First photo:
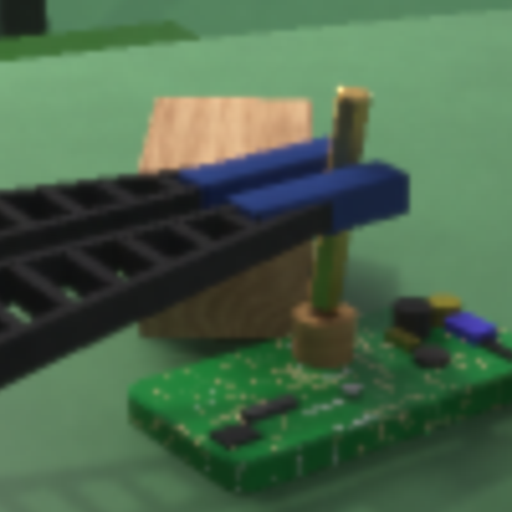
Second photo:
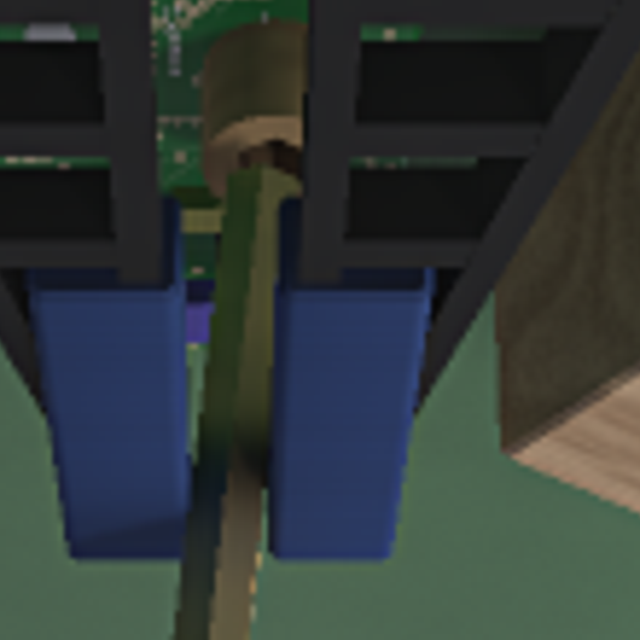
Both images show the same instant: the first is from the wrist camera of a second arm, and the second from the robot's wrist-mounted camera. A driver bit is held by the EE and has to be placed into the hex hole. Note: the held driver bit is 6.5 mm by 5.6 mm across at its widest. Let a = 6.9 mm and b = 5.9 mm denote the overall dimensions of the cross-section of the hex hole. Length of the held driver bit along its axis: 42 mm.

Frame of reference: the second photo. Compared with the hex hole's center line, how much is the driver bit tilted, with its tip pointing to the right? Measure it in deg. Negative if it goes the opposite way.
+6

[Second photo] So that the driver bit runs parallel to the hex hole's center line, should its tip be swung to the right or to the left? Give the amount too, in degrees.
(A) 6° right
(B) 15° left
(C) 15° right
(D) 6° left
D

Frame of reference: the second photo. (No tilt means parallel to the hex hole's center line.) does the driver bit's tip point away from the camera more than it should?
no

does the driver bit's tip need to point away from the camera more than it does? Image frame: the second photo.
yes

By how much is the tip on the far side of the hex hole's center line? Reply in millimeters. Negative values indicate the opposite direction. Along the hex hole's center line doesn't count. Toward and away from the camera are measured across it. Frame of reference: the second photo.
-1
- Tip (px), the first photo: (323, 304)
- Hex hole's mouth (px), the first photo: (324, 313)
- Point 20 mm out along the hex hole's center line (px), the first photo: (327, 213)
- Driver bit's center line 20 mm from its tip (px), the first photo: (337, 206)
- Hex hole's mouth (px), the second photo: (274, 167)
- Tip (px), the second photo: (263, 185)
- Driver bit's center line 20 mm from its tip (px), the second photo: (236, 417)
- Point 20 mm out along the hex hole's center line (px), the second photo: (276, 390)
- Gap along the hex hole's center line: 2 mm
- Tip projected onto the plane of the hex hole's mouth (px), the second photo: (263, 159)
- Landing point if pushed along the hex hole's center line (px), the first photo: (323, 315)
